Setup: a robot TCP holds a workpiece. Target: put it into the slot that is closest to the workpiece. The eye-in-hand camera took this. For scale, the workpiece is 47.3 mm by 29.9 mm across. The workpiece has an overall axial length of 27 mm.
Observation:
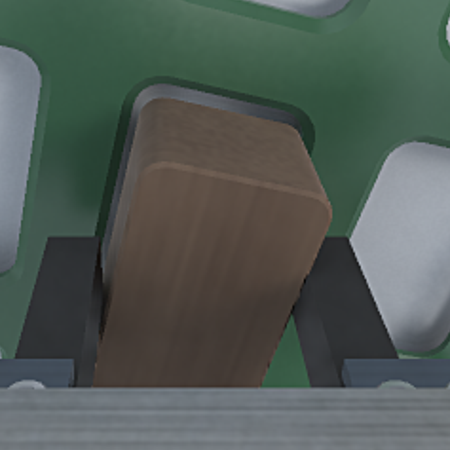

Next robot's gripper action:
It's lined up and straight, so push it straight in.

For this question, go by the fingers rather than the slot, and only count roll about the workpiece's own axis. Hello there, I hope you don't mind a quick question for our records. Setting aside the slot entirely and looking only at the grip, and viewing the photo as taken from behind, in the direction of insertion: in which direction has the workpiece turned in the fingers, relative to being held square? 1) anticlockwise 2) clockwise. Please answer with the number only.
2

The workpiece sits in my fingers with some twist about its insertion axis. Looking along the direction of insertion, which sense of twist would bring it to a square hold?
Counterclockwise

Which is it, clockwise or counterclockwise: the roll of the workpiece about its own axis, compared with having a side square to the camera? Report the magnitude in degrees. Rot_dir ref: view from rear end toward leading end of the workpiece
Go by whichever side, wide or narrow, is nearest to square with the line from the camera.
clockwise, 19.1°
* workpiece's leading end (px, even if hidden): [193, 222]
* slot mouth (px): [192, 218]
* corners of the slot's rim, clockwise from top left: [139, 80], [312, 120], [234, 328], [90, 302]
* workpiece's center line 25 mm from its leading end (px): [200, 301]
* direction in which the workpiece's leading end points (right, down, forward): [-0.01, -0.54, 0.84]
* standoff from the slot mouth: 1 mm
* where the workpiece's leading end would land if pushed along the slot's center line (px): [193, 219]
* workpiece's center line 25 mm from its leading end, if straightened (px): [199, 301]
